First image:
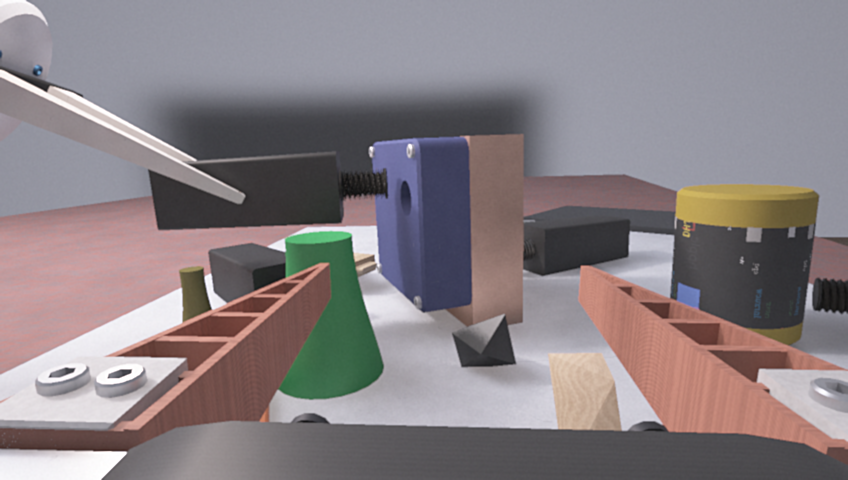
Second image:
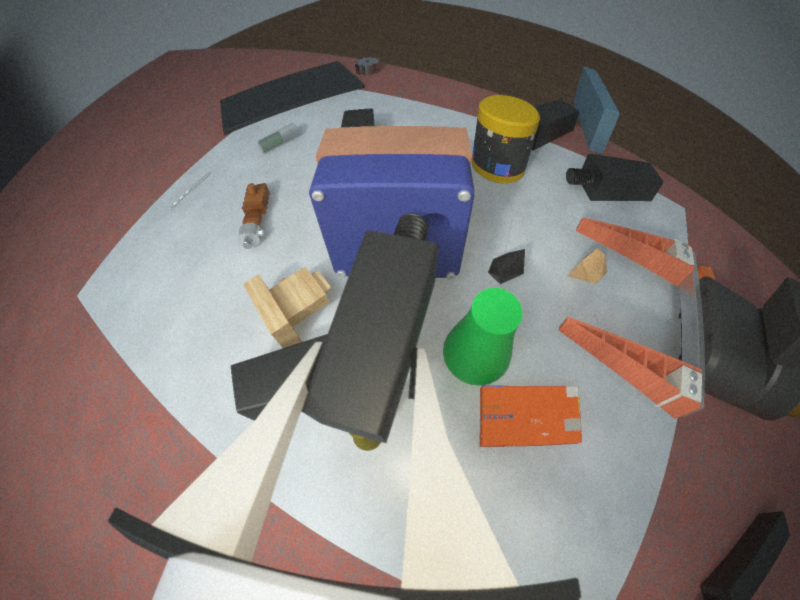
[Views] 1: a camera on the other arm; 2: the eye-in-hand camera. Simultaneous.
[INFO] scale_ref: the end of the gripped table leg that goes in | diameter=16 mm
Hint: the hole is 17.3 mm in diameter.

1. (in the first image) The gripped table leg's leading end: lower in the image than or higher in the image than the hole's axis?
higher
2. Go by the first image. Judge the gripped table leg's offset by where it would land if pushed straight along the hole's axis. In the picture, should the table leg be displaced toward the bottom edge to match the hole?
Yes
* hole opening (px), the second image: (433, 224)
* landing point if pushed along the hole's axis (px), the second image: (414, 214)
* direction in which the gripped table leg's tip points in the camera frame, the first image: [0.99, -0.07, 0.12]
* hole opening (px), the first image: (405, 198)
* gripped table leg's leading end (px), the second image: (414, 223)
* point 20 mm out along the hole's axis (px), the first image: (365, 201)
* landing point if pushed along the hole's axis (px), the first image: (398, 182)
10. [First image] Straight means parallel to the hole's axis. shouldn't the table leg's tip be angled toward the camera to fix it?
no
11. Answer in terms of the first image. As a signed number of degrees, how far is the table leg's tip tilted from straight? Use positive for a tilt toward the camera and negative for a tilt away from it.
+13°
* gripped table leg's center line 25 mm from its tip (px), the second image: (401, 262)
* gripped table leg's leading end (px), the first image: (387, 183)
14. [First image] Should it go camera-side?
Yes.
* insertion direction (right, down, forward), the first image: [0.94, -0.10, 0.33]
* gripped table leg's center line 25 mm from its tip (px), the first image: (336, 186)
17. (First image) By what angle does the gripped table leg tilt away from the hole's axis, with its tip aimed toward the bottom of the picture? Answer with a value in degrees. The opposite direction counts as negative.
+1
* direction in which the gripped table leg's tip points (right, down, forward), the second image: [0.26, -0.85, 0.46]
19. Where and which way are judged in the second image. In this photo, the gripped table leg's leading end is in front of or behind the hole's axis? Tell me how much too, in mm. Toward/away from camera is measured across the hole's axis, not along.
7 mm in front
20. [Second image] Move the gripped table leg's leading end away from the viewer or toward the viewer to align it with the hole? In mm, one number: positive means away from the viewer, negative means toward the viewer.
+7
